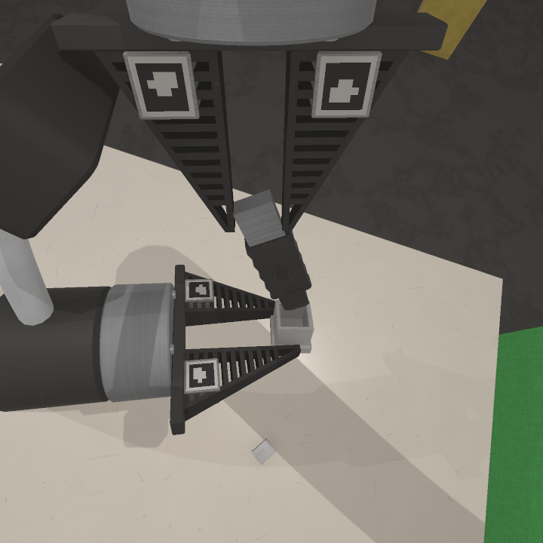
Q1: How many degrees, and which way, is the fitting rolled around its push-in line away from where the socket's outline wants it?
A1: 5° counterclockwise.
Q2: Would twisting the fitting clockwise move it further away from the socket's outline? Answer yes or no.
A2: No
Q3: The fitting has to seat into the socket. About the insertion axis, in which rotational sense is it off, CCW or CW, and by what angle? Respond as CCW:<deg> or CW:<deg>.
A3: CCW:5
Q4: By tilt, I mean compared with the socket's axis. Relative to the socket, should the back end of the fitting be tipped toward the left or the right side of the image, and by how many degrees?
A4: Toward the right side, 21 degrees
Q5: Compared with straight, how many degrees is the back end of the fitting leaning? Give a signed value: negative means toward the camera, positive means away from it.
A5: -8°
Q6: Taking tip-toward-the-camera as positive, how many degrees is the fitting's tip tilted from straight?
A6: -8 degrees
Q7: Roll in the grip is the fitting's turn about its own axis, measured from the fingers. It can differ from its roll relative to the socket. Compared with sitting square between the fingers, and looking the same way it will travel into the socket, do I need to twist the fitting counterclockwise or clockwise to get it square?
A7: clockwise
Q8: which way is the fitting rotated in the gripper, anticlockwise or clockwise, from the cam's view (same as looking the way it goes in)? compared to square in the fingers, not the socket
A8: anticlockwise
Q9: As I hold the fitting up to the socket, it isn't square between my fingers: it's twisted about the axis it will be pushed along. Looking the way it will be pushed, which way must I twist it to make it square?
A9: Clockwise
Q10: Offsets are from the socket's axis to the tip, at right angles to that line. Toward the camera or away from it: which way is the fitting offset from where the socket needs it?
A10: Away
